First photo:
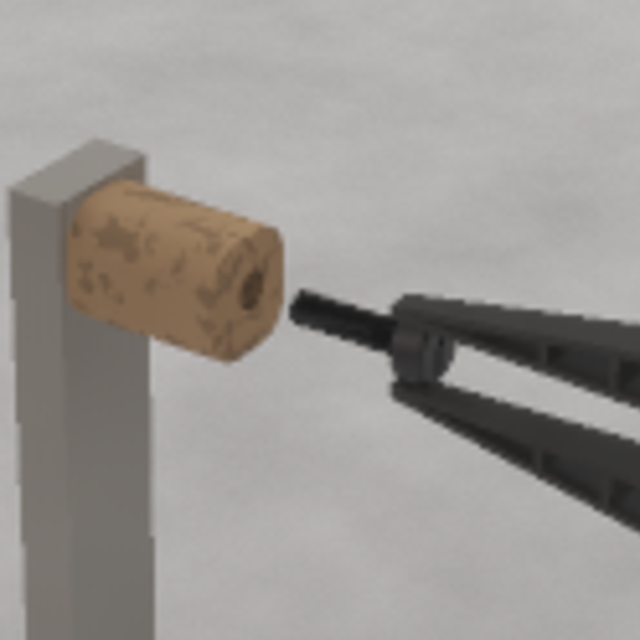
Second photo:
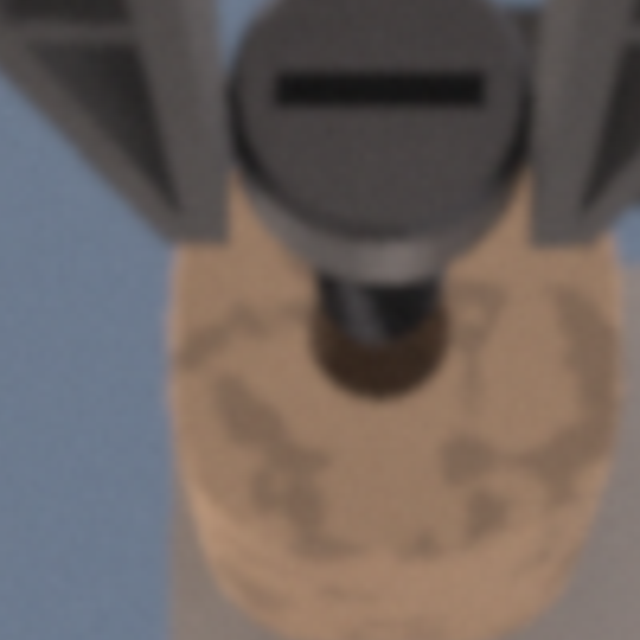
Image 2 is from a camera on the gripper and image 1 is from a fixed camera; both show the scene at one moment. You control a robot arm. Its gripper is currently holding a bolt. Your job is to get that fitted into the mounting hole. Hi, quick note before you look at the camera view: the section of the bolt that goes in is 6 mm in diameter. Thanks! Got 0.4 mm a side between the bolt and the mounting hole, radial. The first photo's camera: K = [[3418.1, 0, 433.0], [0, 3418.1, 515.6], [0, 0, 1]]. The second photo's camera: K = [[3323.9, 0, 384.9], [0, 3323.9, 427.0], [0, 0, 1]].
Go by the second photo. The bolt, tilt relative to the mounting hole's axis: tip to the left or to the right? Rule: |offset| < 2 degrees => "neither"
neither
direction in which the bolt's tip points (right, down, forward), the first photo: [-0.84, -0.30, 0.45]
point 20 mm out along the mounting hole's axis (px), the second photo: (380, 210)
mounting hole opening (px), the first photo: (251, 290)
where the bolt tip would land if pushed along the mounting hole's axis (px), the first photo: (251, 290)
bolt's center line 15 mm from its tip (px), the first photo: (378, 332)
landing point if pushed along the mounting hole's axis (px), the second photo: (379, 332)
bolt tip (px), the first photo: (298, 306)
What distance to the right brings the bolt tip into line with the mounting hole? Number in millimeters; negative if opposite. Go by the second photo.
0.0
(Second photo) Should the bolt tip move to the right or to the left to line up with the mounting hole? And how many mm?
0.0 mm
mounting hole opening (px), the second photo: (379, 331)
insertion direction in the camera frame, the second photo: [0.00, 0.22, 0.98]
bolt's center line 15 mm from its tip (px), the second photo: (380, 181)
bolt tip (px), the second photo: (380, 282)
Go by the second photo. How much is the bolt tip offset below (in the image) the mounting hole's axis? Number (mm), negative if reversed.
+0.1
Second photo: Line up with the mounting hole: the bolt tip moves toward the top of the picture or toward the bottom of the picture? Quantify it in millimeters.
0.1 mm up
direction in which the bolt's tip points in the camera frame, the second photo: [0.00, 0.22, 0.97]
